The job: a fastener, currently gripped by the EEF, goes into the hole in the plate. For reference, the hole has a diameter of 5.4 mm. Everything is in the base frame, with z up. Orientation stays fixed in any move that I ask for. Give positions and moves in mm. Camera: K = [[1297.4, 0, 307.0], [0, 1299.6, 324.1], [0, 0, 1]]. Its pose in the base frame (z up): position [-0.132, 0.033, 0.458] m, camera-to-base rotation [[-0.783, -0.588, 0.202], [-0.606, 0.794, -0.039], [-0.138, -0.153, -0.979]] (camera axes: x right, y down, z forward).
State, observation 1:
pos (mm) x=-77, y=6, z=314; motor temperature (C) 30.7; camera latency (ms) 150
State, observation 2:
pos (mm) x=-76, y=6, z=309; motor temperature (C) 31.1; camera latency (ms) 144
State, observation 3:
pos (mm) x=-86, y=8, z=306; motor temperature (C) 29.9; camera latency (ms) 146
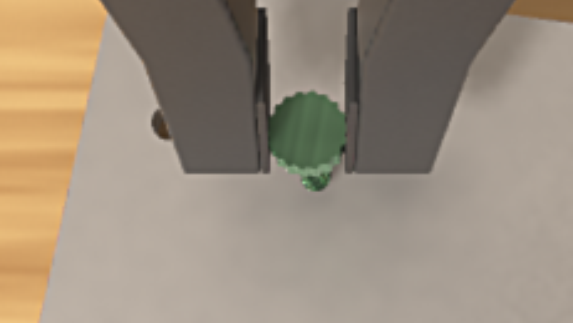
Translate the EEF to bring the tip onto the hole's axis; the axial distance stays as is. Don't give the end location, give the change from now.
x=21, y=5, z=0
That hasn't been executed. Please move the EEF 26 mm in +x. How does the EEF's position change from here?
x=26, y=0, z=0
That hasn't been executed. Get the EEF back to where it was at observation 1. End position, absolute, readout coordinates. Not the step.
x=-77, y=6, z=314
